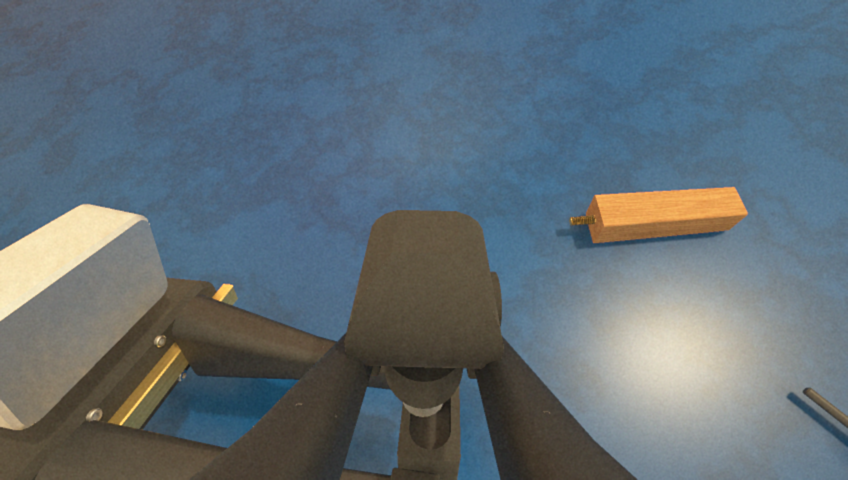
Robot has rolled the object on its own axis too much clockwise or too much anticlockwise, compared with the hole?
anticlockwise
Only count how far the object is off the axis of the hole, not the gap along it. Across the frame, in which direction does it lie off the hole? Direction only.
left
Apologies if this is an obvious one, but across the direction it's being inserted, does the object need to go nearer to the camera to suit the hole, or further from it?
nearer
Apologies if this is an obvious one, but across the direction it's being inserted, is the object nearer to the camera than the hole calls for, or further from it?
further
